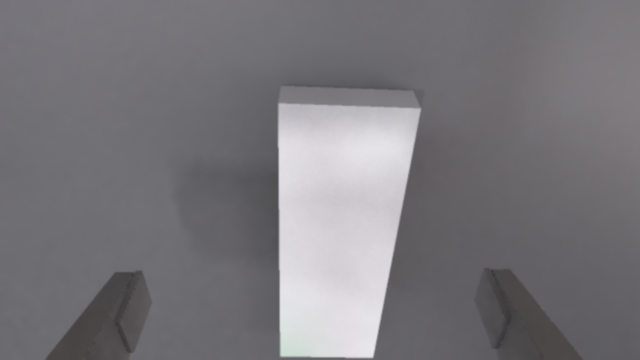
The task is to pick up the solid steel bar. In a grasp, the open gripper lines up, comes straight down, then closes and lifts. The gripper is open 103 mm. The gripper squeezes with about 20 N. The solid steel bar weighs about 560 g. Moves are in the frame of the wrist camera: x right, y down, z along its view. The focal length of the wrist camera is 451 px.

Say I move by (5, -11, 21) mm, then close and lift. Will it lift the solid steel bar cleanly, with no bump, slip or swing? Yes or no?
No

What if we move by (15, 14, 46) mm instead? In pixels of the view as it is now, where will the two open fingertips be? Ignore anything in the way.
(227, 294) and (476, 292)
